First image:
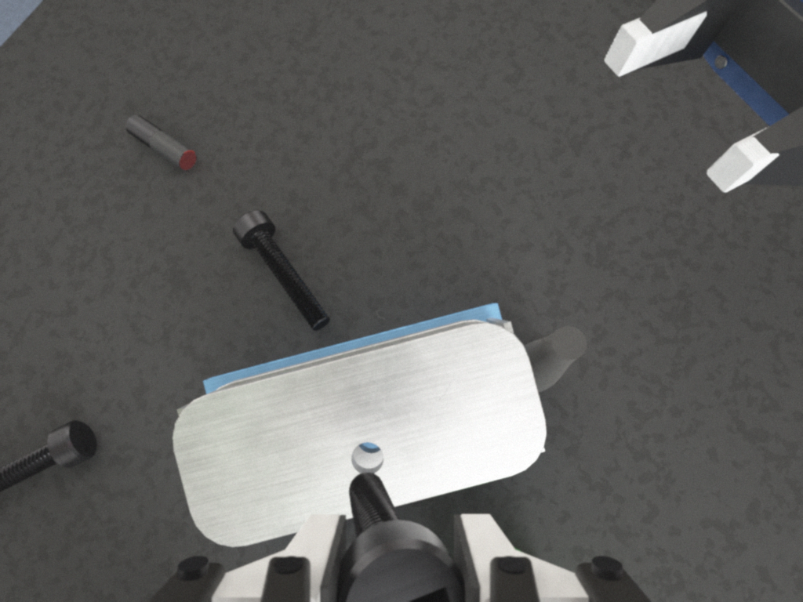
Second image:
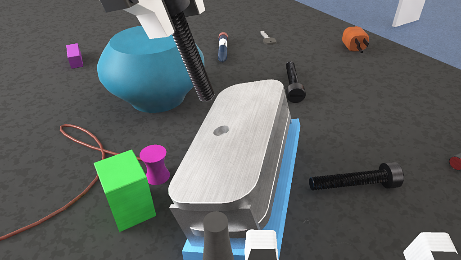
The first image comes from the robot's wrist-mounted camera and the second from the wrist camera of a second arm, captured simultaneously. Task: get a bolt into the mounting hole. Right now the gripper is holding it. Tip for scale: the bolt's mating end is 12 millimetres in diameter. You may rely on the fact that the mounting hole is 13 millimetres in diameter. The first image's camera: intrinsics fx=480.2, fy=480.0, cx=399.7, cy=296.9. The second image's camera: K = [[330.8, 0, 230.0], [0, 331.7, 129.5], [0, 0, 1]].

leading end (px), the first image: (366, 489)
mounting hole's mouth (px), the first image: (367, 458)
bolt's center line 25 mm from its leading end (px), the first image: (373, 512)
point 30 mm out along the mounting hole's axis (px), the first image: (361, 488)
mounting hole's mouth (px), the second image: (221, 130)
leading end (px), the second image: (206, 96)
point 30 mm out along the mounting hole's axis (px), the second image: (208, 97)
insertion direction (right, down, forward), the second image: [0.29, 0.79, 0.54]
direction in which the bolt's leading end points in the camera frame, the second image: [0.25, 0.67, 0.69]
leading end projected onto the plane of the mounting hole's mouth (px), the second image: (220, 132)
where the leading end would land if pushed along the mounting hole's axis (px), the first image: (371, 457)

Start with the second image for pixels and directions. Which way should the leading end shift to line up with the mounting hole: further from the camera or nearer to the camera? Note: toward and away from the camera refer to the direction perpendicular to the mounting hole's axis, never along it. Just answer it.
further

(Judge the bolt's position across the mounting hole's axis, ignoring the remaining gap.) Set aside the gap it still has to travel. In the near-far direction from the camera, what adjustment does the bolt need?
Move it farther from the camera.

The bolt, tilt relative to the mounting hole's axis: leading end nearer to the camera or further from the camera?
further

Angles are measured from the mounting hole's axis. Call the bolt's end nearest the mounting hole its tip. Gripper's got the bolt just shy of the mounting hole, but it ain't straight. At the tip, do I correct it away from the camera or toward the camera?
Toward

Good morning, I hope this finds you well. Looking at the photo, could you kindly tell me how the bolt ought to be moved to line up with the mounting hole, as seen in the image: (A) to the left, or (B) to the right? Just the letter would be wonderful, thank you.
B

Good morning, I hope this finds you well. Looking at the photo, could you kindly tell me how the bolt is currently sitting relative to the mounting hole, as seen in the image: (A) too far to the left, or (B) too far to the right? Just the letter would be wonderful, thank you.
A
